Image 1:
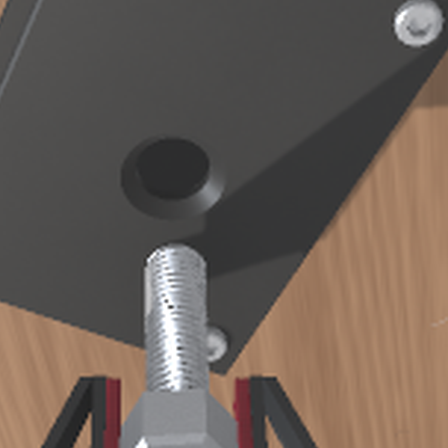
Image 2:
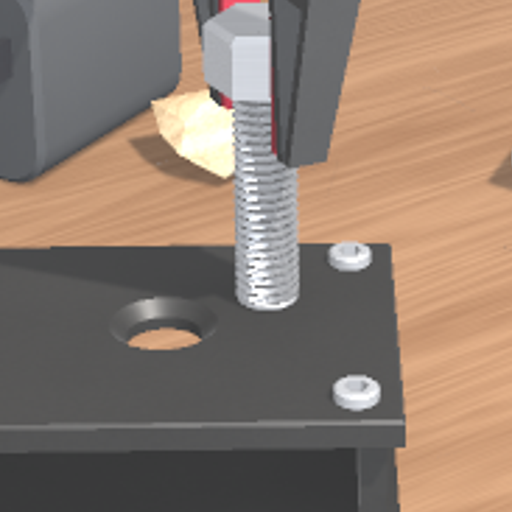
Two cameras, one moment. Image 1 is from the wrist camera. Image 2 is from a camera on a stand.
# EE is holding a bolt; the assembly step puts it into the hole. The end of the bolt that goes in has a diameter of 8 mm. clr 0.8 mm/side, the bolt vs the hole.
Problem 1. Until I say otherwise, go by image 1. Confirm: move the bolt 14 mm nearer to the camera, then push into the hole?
Yes. It's already straight, so go ahead.
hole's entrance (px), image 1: (173, 177)
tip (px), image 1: (175, 266)
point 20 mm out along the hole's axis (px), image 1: (175, 282)
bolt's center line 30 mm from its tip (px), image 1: (178, 431)
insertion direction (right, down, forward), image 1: [0.00, -0.73, 0.68]
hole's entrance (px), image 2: (163, 323)
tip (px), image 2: (267, 296)
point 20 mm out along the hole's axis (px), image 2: (157, 175)
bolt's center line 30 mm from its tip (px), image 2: (263, 75)
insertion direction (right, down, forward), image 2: [0.00, 0.90, 0.43]
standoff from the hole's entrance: 0 mm
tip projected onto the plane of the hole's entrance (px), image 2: (267, 297)
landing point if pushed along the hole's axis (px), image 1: (175, 265)
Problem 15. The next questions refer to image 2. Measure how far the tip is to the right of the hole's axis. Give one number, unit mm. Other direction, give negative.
13
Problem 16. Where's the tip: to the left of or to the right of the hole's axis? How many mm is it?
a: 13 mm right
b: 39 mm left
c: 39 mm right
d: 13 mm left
a
